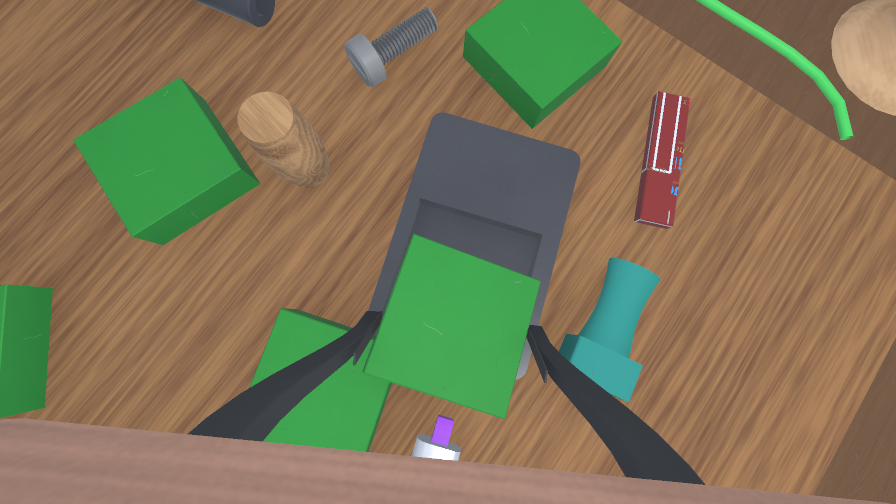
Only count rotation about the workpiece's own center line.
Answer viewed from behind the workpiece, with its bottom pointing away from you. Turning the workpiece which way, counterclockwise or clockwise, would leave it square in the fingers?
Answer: Counterclockwise

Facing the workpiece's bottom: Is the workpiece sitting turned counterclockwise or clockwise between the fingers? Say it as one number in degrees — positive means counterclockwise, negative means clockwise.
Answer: +13
